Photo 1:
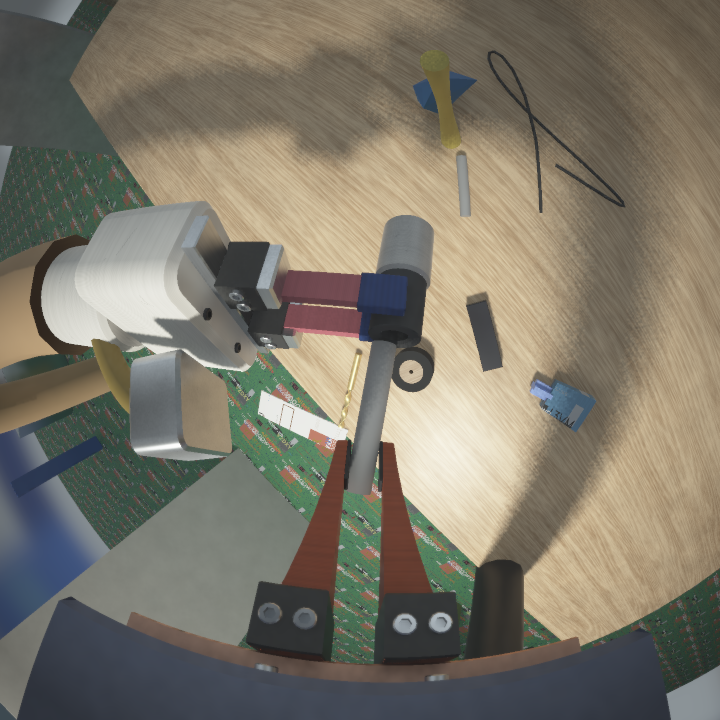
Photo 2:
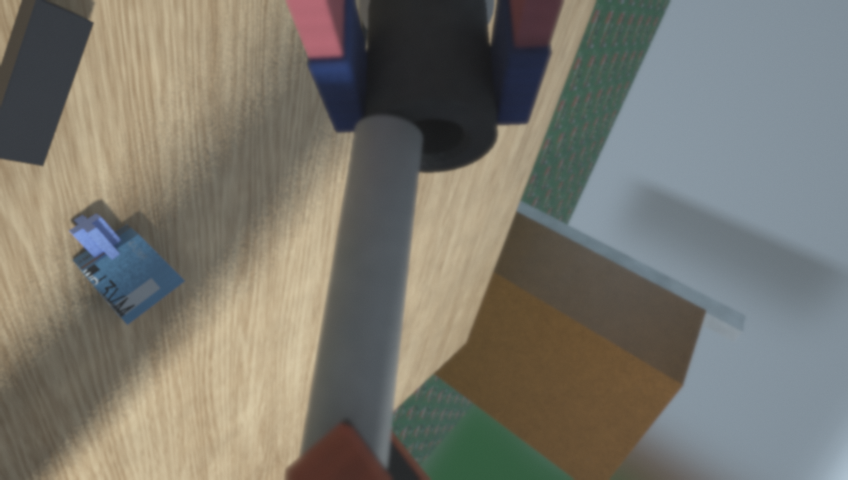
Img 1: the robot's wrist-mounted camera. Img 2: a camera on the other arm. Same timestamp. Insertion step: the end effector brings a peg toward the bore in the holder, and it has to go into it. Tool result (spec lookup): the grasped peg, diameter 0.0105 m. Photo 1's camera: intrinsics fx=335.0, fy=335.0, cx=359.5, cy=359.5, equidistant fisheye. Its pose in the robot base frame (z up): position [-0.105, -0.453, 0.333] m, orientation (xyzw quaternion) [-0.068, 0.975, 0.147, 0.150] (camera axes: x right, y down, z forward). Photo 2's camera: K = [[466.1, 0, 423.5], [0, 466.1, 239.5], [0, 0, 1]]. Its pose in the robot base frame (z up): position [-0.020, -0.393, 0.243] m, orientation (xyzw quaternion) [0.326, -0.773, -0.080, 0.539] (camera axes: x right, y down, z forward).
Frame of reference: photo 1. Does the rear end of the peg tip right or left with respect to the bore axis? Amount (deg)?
1 degree left
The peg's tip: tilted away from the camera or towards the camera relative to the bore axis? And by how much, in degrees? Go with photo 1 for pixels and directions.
7 degrees towards
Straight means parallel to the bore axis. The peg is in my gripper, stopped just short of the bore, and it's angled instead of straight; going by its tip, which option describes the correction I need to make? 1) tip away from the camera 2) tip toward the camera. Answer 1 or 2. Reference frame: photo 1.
1
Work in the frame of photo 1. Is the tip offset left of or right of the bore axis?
Left
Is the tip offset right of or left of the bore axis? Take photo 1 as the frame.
Left
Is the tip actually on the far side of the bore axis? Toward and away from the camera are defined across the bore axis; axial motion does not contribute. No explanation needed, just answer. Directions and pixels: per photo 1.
Yes
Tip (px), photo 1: (384, 344)
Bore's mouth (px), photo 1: (394, 337)
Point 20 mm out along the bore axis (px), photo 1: (387, 385)
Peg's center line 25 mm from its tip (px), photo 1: (373, 404)
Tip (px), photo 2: (388, 135)
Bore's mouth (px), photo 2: (431, 142)
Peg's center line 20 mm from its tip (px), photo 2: (371, 259)
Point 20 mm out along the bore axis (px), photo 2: (435, 260)
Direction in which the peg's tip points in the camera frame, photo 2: [0.09, -0.93, 0.35]
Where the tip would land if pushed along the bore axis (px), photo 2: (388, 130)
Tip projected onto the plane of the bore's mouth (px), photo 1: (384, 342)
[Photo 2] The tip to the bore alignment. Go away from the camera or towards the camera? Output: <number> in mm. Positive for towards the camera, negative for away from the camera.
-3.4
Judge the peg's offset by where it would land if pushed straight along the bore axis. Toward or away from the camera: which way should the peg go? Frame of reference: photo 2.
Away from the camera
